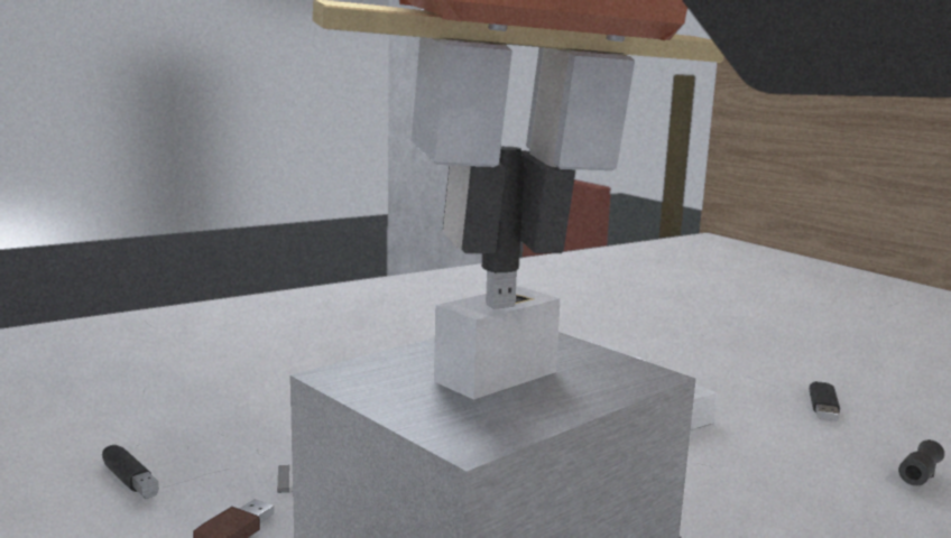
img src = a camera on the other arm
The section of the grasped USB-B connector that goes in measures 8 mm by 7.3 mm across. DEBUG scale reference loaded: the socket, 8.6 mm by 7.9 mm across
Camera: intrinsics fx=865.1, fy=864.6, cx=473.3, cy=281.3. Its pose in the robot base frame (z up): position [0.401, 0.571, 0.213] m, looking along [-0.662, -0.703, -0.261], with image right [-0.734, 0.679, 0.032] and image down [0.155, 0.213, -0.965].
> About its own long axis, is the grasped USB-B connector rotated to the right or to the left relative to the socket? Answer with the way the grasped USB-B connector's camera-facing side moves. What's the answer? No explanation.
left
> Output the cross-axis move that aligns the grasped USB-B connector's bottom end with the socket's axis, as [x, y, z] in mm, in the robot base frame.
[-16.0, -8.7, 0.0]
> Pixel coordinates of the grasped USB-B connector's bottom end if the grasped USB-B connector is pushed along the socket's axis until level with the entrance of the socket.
[498, 313]
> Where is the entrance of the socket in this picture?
[514, 298]
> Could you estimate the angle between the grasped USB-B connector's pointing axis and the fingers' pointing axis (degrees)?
6.8°
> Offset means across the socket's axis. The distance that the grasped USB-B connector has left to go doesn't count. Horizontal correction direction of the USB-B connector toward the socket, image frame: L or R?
R
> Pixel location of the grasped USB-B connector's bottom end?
[498, 305]
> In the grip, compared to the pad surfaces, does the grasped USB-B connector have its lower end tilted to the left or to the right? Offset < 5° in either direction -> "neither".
neither
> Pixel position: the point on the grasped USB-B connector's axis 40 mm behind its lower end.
[503, 180]
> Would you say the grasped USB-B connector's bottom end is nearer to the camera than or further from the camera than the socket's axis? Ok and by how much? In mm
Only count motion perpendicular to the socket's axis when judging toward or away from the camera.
nearer, 17.6 mm
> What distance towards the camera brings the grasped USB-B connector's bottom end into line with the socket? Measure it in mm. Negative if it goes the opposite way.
-17.6
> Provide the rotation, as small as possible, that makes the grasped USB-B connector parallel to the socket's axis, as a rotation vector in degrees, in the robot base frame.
[0, 0, 0]
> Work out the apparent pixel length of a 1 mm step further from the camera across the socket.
0.8
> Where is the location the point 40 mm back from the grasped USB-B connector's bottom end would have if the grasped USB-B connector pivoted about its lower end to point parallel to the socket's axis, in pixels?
[503, 180]
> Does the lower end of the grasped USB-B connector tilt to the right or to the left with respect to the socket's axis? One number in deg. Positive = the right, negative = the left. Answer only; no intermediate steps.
0.0
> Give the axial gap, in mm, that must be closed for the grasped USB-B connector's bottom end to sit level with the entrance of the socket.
2.7 mm
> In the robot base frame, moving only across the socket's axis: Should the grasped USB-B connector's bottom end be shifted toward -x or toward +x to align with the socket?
-x
